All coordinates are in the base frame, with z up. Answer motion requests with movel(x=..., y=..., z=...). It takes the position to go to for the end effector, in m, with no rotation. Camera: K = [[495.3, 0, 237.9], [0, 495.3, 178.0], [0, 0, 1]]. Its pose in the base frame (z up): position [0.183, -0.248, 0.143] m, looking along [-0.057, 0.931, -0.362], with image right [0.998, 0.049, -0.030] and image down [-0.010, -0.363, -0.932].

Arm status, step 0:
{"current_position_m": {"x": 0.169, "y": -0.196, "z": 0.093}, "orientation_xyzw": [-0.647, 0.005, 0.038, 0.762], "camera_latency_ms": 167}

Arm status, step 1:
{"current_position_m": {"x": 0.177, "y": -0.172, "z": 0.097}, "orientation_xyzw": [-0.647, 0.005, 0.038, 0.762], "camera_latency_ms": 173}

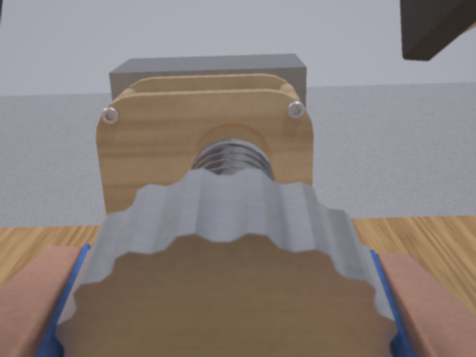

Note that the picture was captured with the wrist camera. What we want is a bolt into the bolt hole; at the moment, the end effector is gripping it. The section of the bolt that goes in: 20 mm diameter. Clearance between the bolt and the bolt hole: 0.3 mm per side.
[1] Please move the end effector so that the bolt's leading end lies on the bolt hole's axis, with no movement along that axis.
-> movel(x=0.177, y=-0.172, z=0.089)
